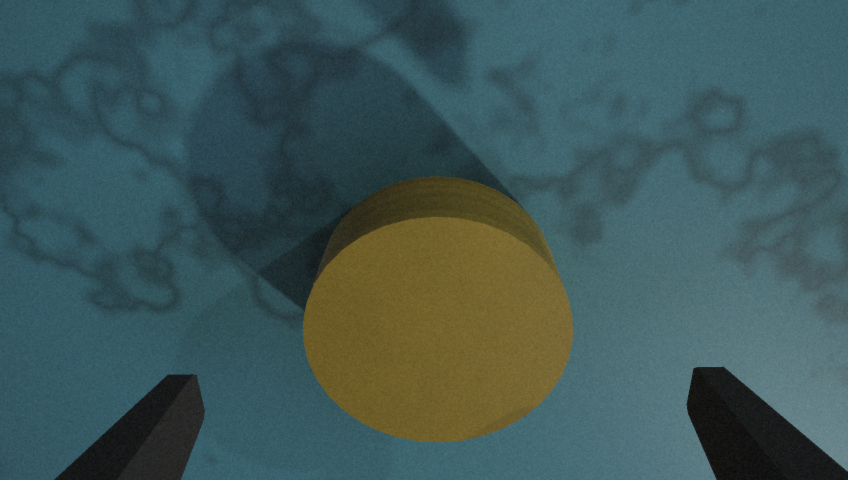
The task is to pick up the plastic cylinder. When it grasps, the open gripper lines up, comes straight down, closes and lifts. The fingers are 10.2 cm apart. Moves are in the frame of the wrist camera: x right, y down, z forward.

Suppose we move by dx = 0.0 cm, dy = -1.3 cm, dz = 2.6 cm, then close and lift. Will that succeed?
Yes

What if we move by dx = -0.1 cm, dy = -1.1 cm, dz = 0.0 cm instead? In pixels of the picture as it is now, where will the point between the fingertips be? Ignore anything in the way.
(438, 337)

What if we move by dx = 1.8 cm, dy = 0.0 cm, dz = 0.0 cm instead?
(531, 389)
